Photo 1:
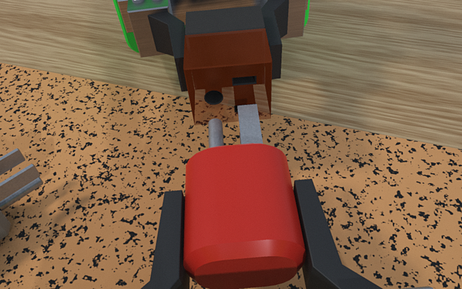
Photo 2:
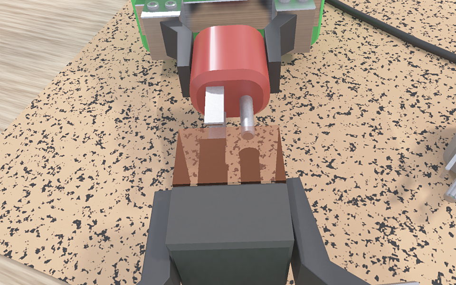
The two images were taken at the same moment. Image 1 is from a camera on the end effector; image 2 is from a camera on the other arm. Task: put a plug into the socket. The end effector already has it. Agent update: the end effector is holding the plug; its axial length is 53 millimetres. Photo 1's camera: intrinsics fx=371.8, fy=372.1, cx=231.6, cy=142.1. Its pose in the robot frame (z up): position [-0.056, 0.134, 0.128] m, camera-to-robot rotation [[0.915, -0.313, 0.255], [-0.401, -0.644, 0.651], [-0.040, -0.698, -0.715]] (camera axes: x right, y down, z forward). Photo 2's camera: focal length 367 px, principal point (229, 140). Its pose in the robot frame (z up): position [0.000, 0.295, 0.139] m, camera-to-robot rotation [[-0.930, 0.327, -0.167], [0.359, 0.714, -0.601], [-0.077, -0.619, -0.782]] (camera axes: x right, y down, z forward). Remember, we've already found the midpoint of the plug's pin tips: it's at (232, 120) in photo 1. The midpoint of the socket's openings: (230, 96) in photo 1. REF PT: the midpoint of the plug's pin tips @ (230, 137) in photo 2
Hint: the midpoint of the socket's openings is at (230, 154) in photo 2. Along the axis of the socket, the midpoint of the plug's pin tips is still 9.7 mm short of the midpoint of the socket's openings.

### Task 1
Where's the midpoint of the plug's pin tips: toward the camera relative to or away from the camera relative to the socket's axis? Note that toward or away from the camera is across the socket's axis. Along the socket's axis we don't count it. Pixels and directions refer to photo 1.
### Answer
away
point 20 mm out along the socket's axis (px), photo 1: (233, 138)
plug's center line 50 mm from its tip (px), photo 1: (245, 263)
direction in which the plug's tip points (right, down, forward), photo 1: [-0.06, -0.75, 0.66]
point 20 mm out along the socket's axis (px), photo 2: (230, 110)
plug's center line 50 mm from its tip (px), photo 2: (229, 50)
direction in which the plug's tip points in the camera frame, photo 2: [0.01, 0.75, -0.66]
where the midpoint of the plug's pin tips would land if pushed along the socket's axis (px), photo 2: (231, 159)
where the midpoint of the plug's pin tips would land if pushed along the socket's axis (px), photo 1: (230, 101)
